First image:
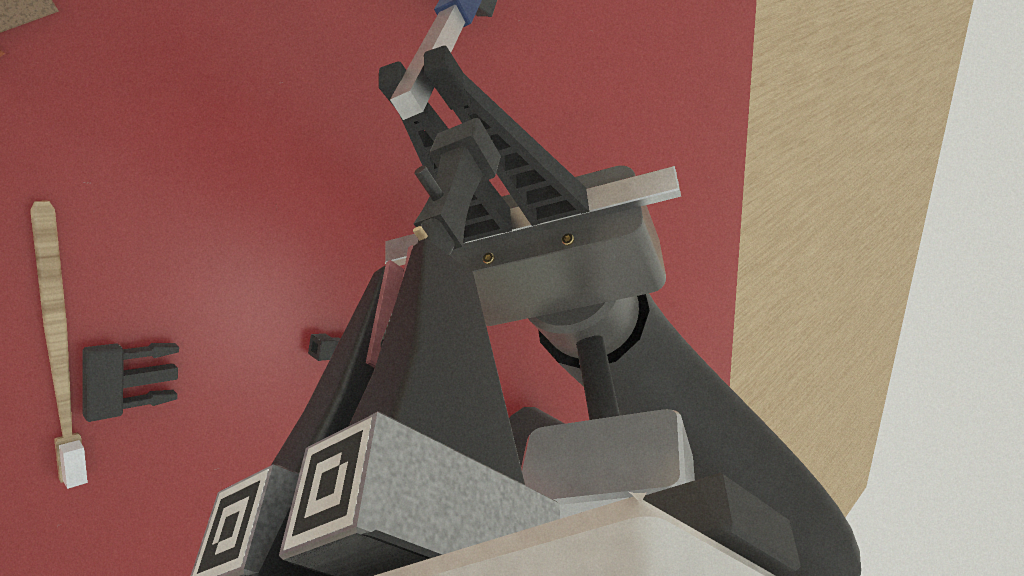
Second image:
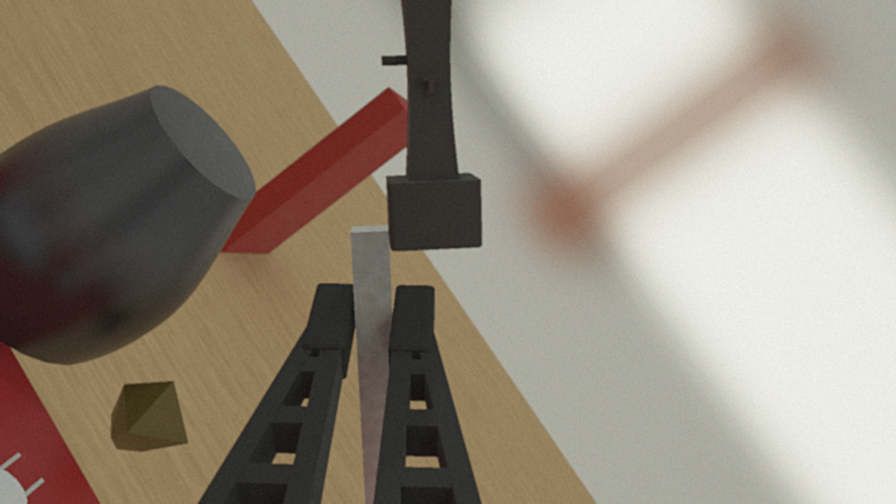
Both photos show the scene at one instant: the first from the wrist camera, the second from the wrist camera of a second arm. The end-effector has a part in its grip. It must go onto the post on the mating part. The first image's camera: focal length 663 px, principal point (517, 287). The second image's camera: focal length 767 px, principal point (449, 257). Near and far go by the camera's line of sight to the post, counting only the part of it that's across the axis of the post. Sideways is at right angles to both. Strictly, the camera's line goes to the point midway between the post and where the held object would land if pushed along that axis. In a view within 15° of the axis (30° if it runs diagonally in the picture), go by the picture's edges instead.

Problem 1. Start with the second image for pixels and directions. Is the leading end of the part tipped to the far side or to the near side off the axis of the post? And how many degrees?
0 deg
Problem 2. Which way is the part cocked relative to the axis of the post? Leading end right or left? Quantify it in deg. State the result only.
0 deg
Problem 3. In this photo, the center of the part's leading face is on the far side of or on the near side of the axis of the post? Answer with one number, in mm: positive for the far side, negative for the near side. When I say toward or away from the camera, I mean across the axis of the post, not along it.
-17.3
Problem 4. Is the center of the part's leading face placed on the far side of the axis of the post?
no
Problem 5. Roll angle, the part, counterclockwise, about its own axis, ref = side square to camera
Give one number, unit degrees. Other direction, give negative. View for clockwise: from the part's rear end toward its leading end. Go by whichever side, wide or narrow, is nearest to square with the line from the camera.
5
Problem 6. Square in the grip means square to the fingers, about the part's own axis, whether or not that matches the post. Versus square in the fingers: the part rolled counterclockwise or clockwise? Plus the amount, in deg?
14 deg clockwise
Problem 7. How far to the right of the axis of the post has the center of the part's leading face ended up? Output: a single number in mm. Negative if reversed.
10.6
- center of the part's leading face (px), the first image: (469, 145)
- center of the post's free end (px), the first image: (406, 105)
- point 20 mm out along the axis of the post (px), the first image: (387, 143)
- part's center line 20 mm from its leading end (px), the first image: (455, 185)
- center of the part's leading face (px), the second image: (433, 242)
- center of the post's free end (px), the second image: (369, 228)
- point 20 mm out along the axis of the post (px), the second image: (364, 115)
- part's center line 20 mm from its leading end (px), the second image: (429, 113)
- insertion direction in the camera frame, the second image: [0.03, 0.98, 0.20]
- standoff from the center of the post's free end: 0.2 mm
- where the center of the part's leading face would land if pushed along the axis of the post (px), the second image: (433, 243)
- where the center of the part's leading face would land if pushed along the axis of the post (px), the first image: (469, 145)
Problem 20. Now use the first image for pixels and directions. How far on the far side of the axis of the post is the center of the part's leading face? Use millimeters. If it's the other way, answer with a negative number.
3.1
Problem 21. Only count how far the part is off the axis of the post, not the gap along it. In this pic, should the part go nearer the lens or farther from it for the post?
Nearer
